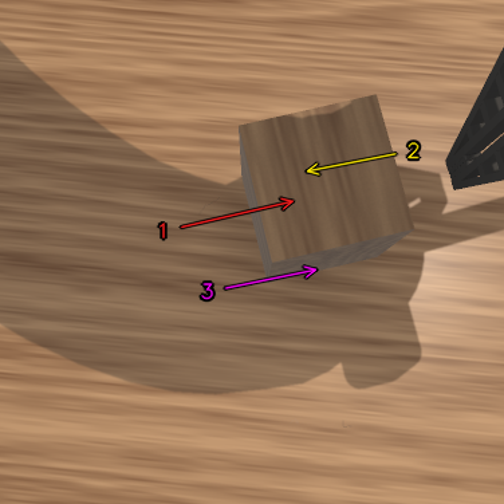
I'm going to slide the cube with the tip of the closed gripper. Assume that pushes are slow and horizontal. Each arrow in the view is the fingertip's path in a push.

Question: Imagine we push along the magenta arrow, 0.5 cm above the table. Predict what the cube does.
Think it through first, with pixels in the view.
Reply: The push goes from (225, 288) to (315, 269).
In the view, it goes mostly right.
The center of mass is at (315, 199). Projected to the push's height, it's at (309, 213).
The push's line passes below the center of mass.
Pushing right, below the center of mass, turns it counterclockwise.
Answer: It slides, and turns counterclockwise by about 15° (seen from above).
